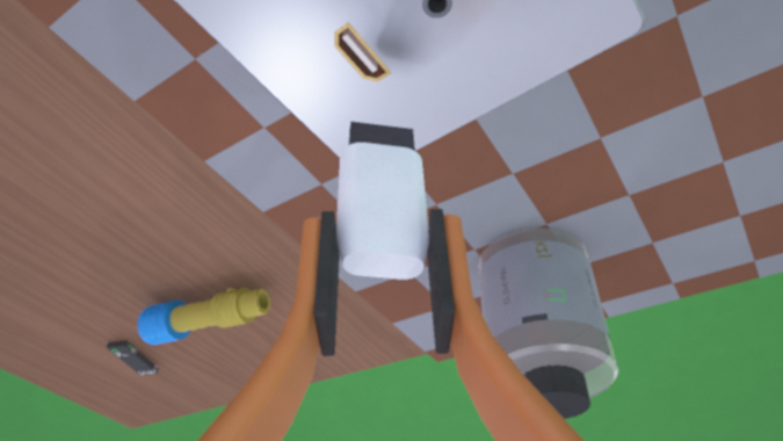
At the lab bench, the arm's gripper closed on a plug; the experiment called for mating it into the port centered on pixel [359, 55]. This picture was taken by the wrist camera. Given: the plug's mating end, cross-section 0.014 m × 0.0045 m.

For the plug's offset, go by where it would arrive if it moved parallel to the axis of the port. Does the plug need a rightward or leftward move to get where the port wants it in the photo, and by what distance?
Leftward, 7 mm
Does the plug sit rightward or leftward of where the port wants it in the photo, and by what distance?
Rightward, 7 mm
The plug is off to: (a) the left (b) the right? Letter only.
b
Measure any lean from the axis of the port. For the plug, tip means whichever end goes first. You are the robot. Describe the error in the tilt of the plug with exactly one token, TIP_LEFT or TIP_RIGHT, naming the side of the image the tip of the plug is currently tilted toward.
TIP_LEFT
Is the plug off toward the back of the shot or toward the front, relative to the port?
Toward the back
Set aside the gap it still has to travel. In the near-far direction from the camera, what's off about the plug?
It's too far from the camera.
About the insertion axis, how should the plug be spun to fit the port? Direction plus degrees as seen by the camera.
CW 43°
